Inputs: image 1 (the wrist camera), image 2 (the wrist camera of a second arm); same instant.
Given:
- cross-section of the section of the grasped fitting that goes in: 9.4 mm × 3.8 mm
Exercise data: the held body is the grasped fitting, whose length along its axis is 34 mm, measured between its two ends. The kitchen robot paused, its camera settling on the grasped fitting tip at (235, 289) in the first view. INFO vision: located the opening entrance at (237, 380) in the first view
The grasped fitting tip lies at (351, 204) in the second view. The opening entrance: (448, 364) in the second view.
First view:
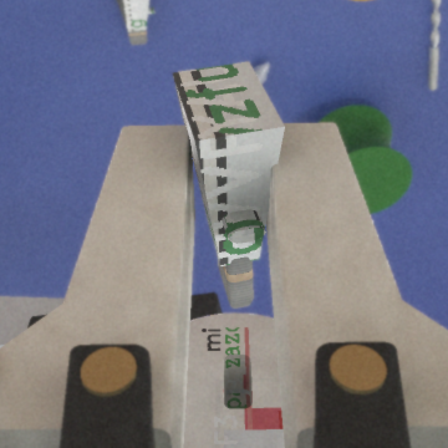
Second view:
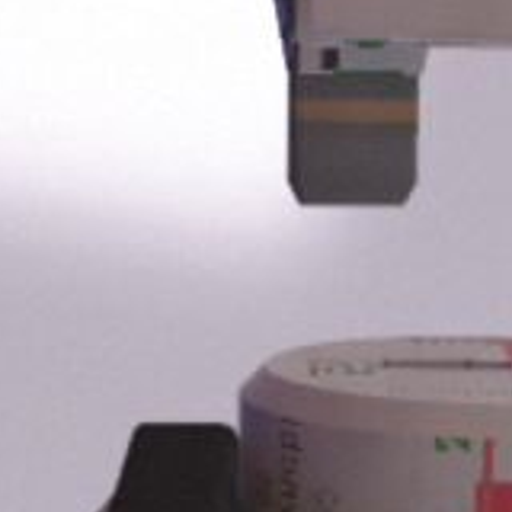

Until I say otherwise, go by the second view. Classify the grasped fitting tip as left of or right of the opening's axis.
left
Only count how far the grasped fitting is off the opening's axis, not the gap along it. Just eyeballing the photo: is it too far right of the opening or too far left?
It's too far left.
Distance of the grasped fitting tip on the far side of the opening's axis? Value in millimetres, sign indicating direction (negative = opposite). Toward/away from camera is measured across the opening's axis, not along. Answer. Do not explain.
-0.2
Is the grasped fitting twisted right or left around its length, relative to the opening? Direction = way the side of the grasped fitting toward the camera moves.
right
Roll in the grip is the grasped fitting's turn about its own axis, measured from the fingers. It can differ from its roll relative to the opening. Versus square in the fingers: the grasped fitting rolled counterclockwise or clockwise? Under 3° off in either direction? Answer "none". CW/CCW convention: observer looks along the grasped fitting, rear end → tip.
counterclockwise
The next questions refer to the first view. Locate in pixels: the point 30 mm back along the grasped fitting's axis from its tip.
(225, 123)
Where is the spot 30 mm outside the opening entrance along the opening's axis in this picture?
(233, 229)
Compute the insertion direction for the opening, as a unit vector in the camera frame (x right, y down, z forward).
[0.03, 0.85, 0.53]
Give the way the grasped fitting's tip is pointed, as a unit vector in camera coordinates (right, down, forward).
[0.06, 0.85, 0.53]
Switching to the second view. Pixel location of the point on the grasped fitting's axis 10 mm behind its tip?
(353, 66)
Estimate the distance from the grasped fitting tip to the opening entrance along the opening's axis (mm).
11.8 mm
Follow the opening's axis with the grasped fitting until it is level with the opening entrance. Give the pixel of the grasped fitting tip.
(348, 363)
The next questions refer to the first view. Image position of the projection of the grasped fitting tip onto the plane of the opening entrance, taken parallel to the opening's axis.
(237, 342)
